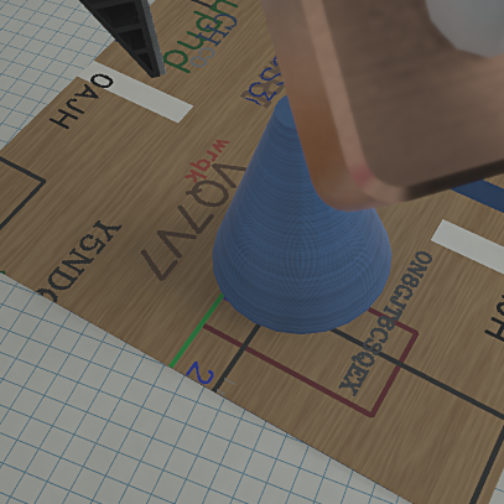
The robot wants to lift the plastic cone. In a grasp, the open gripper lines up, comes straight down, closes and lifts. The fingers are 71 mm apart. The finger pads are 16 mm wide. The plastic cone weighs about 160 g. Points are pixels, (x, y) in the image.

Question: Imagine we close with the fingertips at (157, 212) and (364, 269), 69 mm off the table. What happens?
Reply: The fingers miss it, and close on air.
